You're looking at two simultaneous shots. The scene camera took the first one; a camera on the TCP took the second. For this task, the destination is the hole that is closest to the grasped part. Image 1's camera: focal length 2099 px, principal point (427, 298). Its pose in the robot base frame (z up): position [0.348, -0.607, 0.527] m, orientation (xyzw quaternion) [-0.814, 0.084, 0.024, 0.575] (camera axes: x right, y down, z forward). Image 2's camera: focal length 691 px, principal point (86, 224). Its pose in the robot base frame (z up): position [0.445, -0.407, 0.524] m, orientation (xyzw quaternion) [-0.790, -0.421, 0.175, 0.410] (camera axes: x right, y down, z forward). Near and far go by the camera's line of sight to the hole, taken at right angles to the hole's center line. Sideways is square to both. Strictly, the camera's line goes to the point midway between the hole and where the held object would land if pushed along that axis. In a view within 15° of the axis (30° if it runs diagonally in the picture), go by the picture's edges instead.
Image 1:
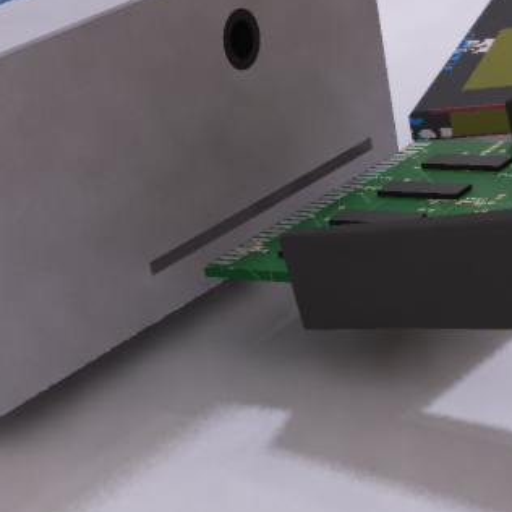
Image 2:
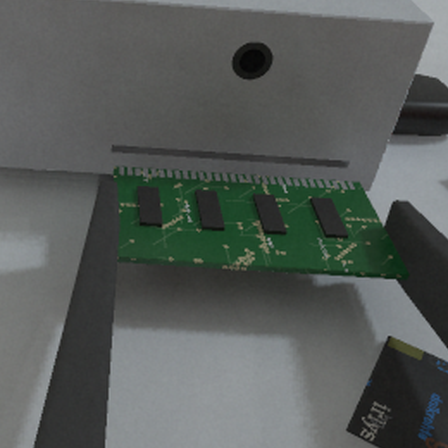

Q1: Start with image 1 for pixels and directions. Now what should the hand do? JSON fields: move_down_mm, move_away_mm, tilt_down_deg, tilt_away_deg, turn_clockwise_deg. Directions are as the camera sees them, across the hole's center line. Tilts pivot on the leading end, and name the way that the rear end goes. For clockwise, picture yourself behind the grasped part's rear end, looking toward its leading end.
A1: {"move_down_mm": 0.2, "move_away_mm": 0.0, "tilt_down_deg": 0, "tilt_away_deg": 0, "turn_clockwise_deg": 0}
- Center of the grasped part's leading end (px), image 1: (318, 202)
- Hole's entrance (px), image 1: (269, 201)
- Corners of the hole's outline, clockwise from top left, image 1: (151, 261), (369, 137), (371, 149), (154, 274)
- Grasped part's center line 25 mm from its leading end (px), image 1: (453, 209)
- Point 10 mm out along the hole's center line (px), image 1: (320, 204)
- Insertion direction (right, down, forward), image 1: [-0.85, -0.06, 0.52]
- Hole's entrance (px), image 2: (230, 156)
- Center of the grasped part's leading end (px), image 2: (236, 176)
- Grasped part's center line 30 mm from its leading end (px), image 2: (258, 251)
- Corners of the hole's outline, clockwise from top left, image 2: (114, 145), (347, 161), (345, 168), (113, 152)
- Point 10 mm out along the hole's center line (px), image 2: (236, 177)
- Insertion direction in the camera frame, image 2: [0.02, -0.60, 0.80]
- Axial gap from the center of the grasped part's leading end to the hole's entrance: 9.6 mm
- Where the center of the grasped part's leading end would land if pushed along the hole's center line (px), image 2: (231, 156)
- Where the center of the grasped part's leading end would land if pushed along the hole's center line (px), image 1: (269, 200)
